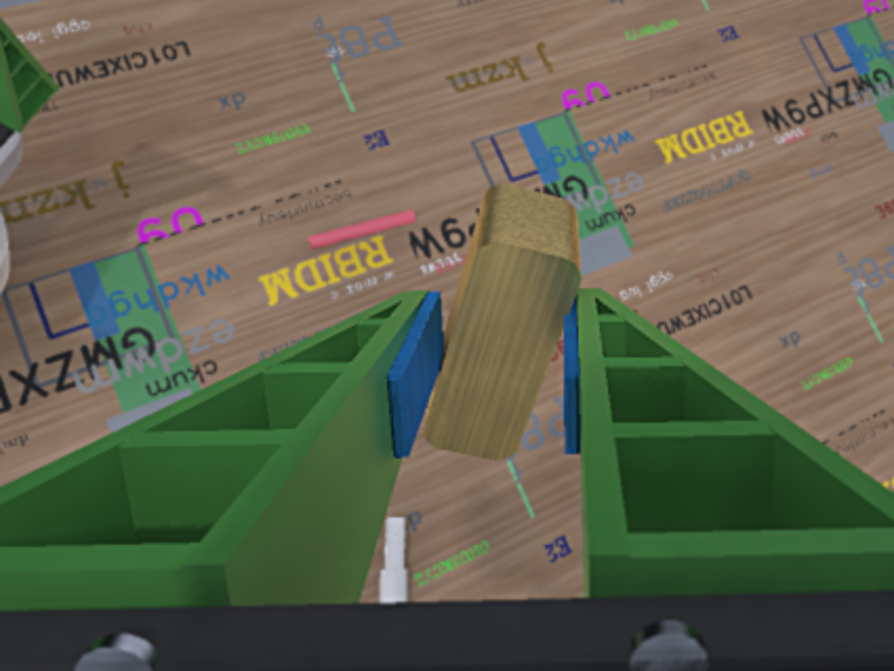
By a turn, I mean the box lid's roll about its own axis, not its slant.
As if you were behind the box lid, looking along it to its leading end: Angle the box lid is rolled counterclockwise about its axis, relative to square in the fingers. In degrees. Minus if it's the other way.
-18
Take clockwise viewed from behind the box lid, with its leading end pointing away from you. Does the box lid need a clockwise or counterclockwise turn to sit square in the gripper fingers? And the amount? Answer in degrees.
18° counterclockwise
